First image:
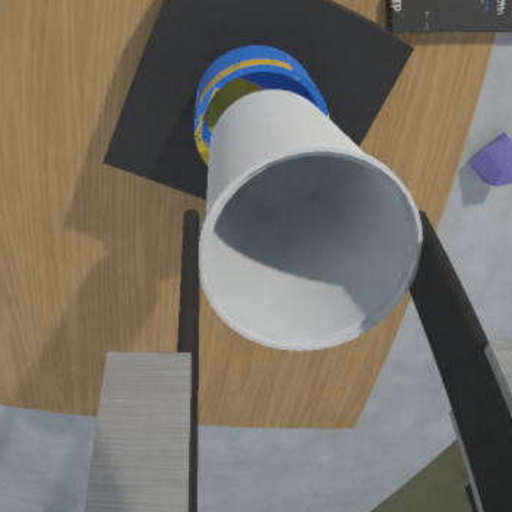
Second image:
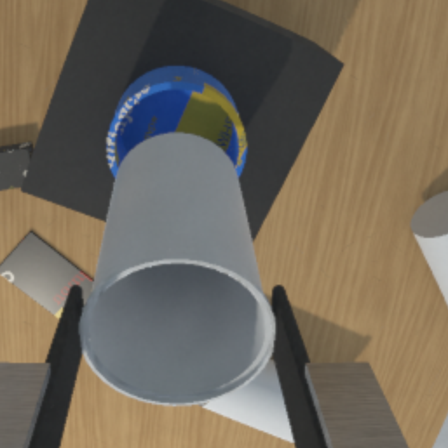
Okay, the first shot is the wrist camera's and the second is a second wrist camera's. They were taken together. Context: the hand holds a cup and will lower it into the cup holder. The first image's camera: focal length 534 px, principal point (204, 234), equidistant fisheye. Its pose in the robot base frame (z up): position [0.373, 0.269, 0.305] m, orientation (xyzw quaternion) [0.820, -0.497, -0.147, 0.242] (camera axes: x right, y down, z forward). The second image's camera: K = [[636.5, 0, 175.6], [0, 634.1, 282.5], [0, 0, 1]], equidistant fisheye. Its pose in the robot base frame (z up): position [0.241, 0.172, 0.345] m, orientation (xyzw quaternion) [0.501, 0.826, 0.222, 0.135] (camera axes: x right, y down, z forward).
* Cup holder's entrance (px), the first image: (262, 130)
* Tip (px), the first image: (272, 151)
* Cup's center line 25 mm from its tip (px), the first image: (281, 174)
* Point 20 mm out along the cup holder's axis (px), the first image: (267, 149)
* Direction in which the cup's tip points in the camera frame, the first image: [0.00, -0.43, 0.90]
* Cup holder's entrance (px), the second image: (176, 149)
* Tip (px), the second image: (176, 189)
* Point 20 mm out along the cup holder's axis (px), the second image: (176, 166)
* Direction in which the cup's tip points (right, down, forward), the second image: [0.00, -0.60, 0.80]
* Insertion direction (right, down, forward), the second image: [0.00, -0.50, 0.86]
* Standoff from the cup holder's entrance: 32.0 mm
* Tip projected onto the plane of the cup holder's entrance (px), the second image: (176, 160)
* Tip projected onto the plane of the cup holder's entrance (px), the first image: (263, 119)

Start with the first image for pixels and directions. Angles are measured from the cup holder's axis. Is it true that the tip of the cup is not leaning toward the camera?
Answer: Yes

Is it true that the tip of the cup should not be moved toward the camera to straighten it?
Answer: No

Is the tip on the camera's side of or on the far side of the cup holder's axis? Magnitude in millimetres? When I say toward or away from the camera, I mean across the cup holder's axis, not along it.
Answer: 4.5 mm to the camera's side

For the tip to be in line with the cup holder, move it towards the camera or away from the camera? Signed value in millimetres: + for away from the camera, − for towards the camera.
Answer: 4.5

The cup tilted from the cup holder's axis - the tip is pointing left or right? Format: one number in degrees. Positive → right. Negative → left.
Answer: -2

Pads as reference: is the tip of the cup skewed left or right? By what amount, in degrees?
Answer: 0°

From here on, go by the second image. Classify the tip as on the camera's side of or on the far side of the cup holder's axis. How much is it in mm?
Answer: 4.7 mm to the far side
